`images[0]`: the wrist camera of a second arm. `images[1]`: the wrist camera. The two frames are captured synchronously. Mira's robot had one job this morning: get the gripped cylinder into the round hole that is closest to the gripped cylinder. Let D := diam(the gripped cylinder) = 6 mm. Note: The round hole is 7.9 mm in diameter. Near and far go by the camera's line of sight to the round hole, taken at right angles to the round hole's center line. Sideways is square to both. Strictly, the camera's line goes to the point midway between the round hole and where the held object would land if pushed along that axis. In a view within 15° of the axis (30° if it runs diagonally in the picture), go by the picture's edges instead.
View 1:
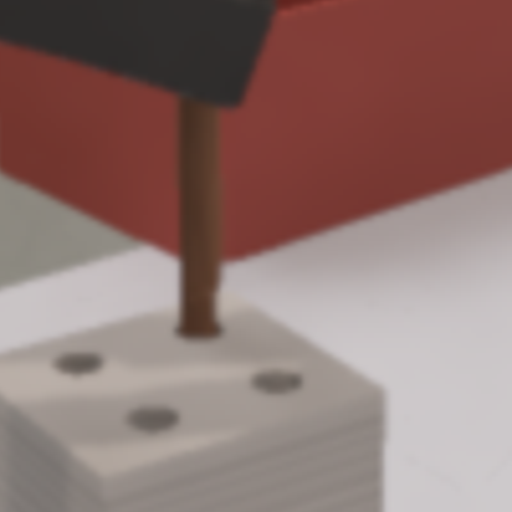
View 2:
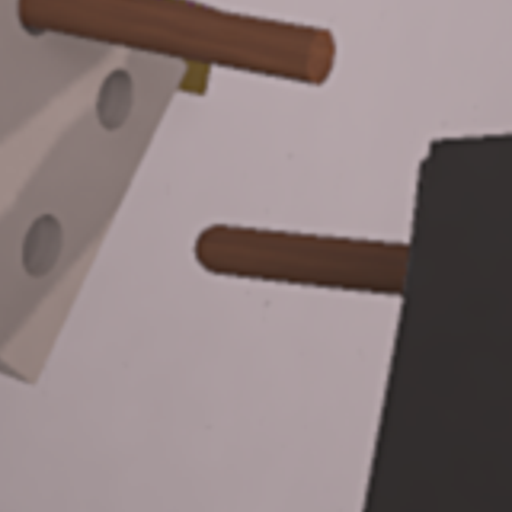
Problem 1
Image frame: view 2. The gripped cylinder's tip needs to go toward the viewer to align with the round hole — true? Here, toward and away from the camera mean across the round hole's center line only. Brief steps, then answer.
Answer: View 2: tip at (199,247), round hole at (42,246)
View 1: tip at (200,299), round hole at (152,418)
Let g be the gap along the axis, d the offset away from view 2's camera, and s the offset downward in view 2
s ≈ -5.1 mm
In view 2 it looks 17.6 mm out along the axis: 0.81 g + 0.59 d + 0.01 s = 17.6
In view 1 it looks 16.4 mm out along the axis: 0.89 g - 0.3 d - 0.35 s = 16.4
Solving: g = 18.1 mm, d = 5.0 mm
So: yes

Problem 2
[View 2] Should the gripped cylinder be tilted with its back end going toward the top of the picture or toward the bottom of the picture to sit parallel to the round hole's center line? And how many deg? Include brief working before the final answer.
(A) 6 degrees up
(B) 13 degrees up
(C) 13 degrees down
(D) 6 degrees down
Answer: Tip at (199,247)
20 mm back along its center line: (347,264)
If it were straight, that would be at (350,285)
The difference has a component of 19.4 px toward the top of the picture
At about 8.9 px/mm, that's 19.4 / 8.9 = 2.2 mm
Its back end leans asin(2.2 / 20) = 6° that way, so its tip points toward the bottom of the picture
So: D

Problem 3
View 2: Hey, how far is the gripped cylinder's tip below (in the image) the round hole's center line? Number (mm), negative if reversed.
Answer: -5.1

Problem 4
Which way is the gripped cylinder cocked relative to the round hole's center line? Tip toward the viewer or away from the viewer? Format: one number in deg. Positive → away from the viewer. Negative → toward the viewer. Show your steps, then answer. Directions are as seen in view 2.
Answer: If it were straight, the gripped cylinder would be seen about 60° from end-on
It's seen about 55° from end-on
Its back end leans 60 - 55 = 5° toward the viewer, so its tip points away from the viewer
So: 5
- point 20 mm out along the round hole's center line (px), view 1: (150,290)
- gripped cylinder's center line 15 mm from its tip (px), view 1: (199,194)
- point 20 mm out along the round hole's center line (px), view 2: (180,287)
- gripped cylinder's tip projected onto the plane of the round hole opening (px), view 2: (75,213)
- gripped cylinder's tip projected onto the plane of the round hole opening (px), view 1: (202,415)
